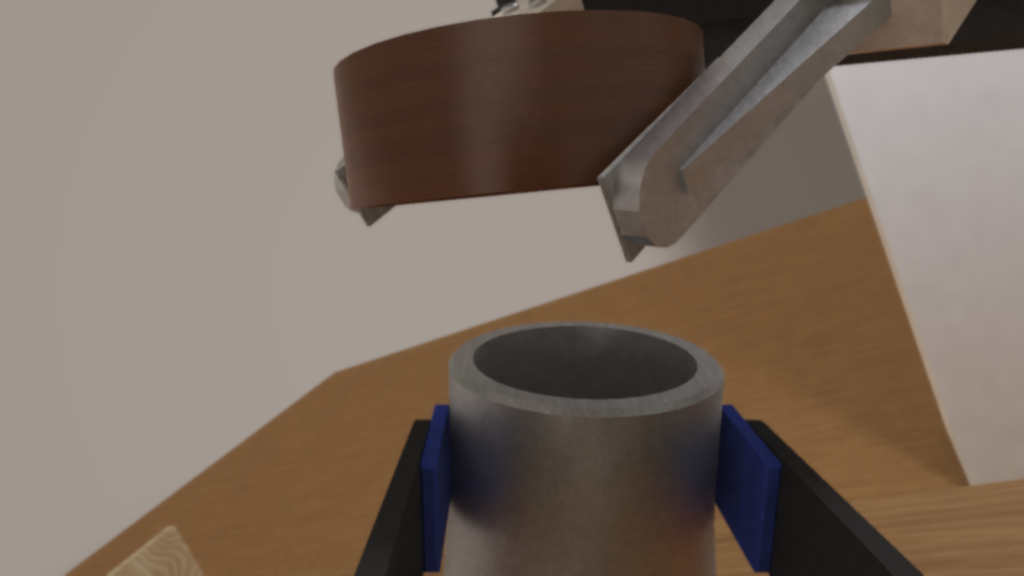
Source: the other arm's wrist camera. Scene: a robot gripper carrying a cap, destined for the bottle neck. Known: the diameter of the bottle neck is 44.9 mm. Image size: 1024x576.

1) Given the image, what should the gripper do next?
Tilt the cap's tail end 6° to the right and 4° toward the viewer, pivoting on its leading end. Shift the cap 9.0 mm to the right and 8.2 mm away from the viewer. Then push it straight on.
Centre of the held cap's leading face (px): x=528, y=192
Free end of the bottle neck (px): x=583, y=356
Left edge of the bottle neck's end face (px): x=455, y=353
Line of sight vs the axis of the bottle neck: 71°
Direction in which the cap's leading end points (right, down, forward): [0.10, 0.99, 0.14]
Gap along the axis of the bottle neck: 27.7 mm
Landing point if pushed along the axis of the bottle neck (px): x=526, y=372
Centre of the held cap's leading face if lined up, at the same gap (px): x=587, y=188
